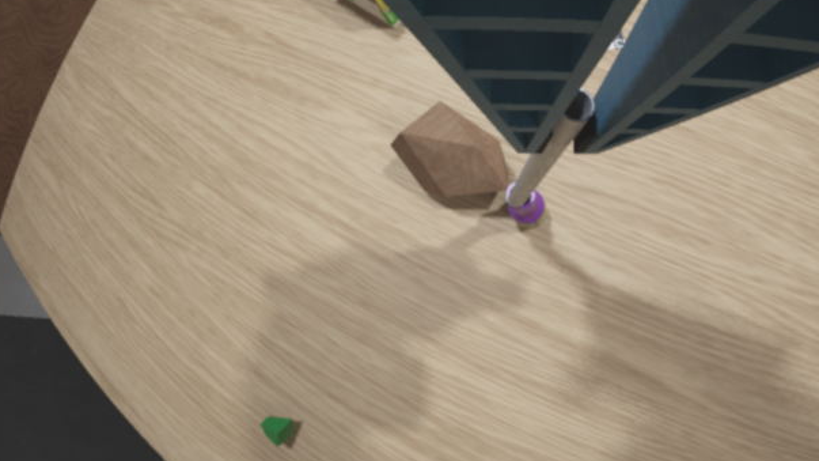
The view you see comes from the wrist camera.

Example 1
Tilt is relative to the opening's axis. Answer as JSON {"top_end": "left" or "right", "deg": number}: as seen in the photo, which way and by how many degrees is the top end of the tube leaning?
{"top_end": "right", "deg": 12}
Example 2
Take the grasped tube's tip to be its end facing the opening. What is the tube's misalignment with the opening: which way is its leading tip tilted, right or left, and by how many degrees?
Left, 12 degrees
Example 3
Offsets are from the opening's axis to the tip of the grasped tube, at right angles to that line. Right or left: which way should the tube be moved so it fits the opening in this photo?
right
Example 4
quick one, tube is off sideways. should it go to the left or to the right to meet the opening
to the right
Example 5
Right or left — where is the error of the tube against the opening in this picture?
Left
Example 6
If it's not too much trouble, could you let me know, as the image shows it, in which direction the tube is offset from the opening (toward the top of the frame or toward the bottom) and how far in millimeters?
Toward the bottom of the frame, 2.3 mm
